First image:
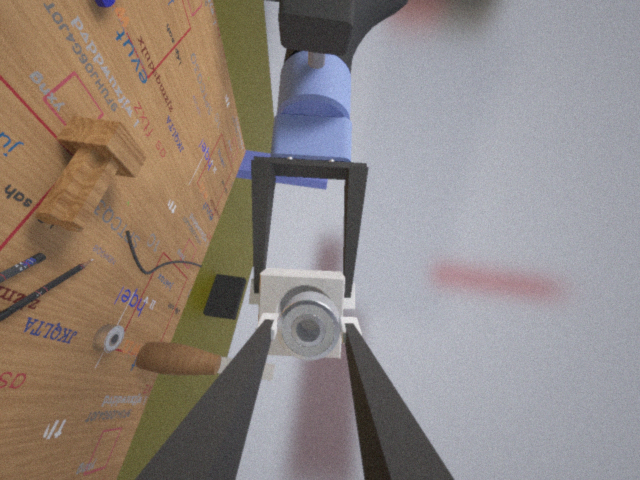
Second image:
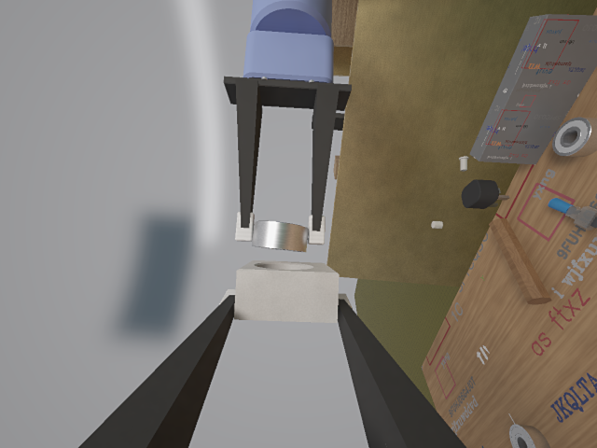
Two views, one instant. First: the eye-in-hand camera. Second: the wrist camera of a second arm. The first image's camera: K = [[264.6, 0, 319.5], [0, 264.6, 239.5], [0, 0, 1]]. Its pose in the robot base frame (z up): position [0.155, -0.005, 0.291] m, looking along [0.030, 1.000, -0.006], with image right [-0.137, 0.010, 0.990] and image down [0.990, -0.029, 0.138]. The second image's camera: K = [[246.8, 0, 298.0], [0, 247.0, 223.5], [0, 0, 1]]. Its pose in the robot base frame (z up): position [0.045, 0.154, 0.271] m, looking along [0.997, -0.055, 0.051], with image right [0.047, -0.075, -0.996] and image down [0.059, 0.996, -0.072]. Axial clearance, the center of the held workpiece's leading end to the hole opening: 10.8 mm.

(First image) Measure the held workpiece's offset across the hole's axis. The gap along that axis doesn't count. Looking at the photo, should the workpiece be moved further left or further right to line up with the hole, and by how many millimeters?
Further left, 4.0 mm
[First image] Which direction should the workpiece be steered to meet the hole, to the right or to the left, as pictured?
It should be steered to the left.
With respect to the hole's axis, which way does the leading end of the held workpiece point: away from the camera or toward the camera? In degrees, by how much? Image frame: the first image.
Toward, 4°
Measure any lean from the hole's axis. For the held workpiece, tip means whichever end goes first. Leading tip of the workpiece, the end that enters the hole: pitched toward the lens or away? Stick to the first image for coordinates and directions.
Toward the lens
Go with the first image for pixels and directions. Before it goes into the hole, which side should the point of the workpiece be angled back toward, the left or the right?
It should be angled back toward the left.
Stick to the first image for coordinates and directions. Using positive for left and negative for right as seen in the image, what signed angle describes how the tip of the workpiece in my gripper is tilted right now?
-4°
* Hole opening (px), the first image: (305, 313)
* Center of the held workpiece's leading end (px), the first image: (310, 319)
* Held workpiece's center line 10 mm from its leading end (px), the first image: (309, 326)
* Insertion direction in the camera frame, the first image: [-0.02, -0.03, 1.00]
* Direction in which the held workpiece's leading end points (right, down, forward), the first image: [0.06, -0.10, 0.99]
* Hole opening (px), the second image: (284, 265)
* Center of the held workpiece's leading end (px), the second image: (279, 249)
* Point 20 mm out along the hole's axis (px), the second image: (285, 235)
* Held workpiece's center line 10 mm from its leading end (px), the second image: (280, 234)
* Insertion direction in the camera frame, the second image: [-0.04, 1.00, -0.06]
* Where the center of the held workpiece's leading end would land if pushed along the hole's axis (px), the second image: (278, 265)
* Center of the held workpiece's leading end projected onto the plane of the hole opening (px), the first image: (310, 314)
